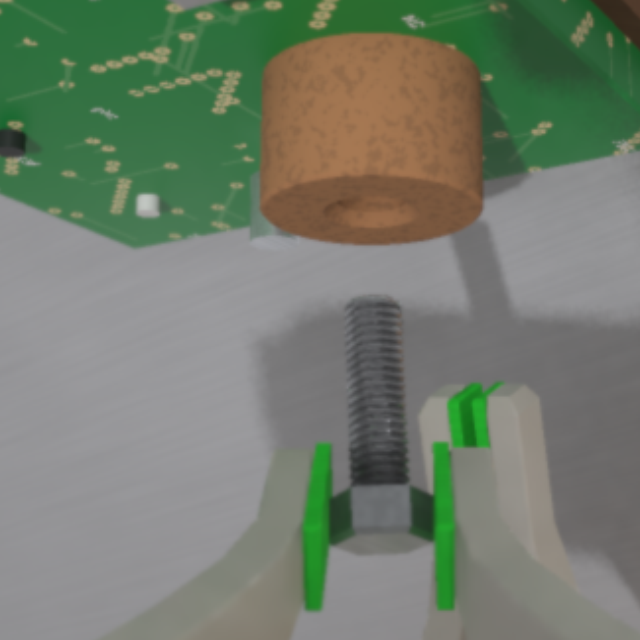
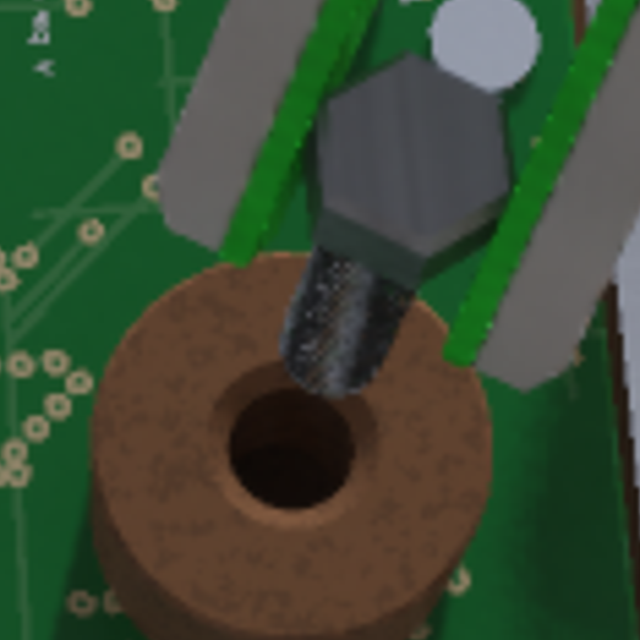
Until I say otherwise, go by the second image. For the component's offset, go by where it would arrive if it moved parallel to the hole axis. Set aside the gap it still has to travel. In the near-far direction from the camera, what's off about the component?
It's too far from the camera.
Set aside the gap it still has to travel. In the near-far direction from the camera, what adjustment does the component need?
Move it nearer the camera.
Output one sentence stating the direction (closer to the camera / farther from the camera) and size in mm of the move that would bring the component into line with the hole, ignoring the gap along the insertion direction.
Move it 3 mm closer to the camera.
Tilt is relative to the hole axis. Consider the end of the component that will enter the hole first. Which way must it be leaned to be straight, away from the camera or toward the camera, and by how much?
Away from the camera, 7°
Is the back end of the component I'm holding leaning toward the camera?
No.
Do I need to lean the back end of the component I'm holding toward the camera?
Yes.
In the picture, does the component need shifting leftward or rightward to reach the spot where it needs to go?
It needs shifting leftward.
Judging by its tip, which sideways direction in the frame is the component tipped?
Left
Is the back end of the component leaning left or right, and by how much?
Right, 4°
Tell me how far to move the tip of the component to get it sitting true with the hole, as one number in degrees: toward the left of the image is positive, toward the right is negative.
-4°
